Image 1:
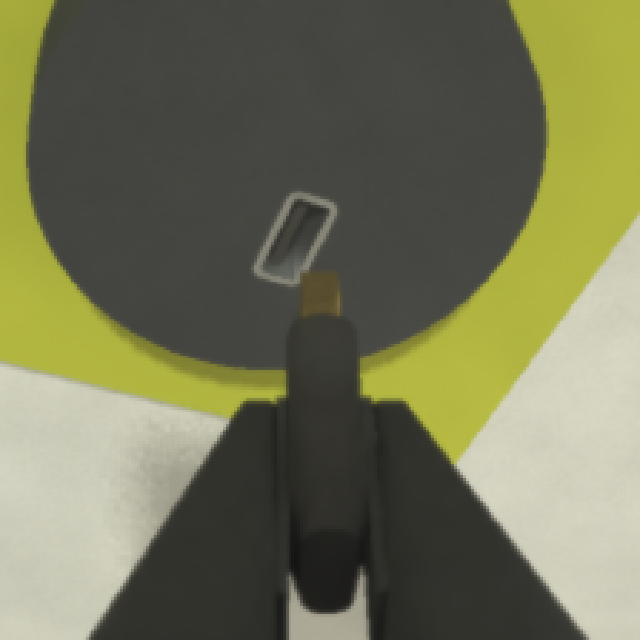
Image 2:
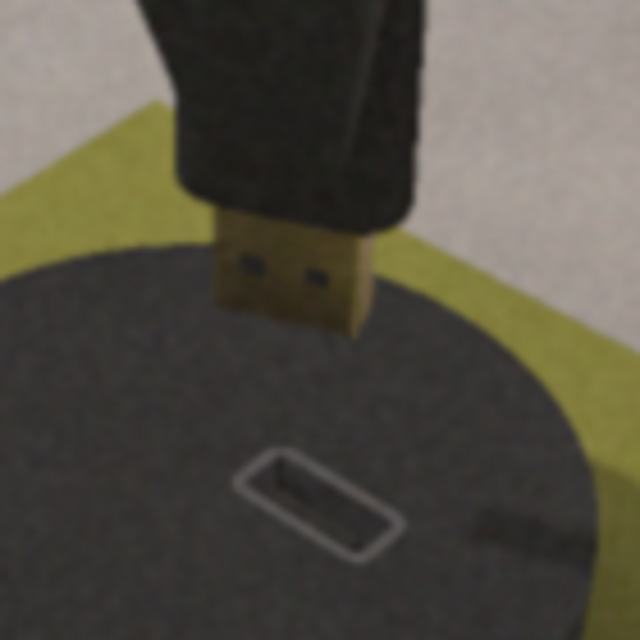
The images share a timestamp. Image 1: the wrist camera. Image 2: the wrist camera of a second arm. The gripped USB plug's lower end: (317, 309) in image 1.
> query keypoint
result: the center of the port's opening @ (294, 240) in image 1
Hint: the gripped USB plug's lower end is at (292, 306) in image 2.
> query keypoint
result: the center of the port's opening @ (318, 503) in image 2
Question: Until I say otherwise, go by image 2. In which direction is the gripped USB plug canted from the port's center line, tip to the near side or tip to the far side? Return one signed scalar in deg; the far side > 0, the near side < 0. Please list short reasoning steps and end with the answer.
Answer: If it were straight, the gripped USB plug would be seen about 51° from end-on
It's seen about 48° from end-on
Its tail end leans 51 - 48 = 3° to the near side, so its tip points to the far side
Answer: 3

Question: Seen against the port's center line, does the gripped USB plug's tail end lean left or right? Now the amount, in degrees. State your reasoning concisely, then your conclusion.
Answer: Tip at (292, 306)
10 mm back along its center line: (293, 211)
If it were straight, that would be at (298, 207)
The difference has a component of 4.1 px left
At about 12.87 px/mm, that's 4.1 / 12.87 = 0.3 mm
Its tail end leans asin(0.3 / 10) = 2° that way, so its tip points right
Answer: 2° left

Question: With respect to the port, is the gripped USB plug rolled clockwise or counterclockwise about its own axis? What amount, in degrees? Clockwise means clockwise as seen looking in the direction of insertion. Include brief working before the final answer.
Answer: Across its tip, its midline runs from (221, 291) to (364, 322)
Matched to the port, that would run from (235, 274) to (350, 340)
So it's rolled about 22° counterclockwise
Answer: 22° counterclockwise

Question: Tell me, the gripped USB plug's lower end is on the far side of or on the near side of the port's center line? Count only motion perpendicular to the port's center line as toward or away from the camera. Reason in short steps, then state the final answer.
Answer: Image 2: tip at (292, 306), port at (318, 503)
Image 1: tip at (317, 309), port at (294, 240)
Let g be the gap along the axis, d the offset away from image 2's camera, and s the offset to the right in image 2
s ≈ -3.3 mm
In image 2 it looks 15.5 mm out along the axis: 0.72 g + 0.69 d + 0.01 s = 15.5
In image 1 it looks 1.8 mm across the axis (right is positive): 0.99 d + 0.14 s = 1.8
Solving: g = 19.4 mm, d = 2.3 mm
Answer: Far side

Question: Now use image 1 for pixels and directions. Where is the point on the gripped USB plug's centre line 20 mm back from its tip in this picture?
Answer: (322, 421)

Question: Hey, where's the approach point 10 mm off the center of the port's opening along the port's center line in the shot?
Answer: (300, 286)

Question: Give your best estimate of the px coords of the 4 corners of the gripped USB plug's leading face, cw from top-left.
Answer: (300, 269), (337, 269), (334, 347), (298, 347)

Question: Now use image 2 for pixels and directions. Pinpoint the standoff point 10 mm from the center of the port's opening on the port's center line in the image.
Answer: (325, 415)

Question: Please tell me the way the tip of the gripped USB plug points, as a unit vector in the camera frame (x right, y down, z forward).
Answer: [0.03, 0.75, 0.66]

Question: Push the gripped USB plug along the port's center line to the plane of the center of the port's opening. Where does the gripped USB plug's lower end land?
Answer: (281, 482)

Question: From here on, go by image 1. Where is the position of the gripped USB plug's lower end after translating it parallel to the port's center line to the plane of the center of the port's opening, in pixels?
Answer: (305, 217)

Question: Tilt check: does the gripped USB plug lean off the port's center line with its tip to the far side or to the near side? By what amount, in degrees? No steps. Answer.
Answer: 1° to the far side

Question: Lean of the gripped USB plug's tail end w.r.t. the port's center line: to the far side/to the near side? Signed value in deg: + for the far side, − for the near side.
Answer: -1

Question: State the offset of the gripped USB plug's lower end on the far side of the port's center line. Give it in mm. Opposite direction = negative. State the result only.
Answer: -3.5

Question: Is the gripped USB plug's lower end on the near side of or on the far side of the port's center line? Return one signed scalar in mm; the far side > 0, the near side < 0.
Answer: -3.5
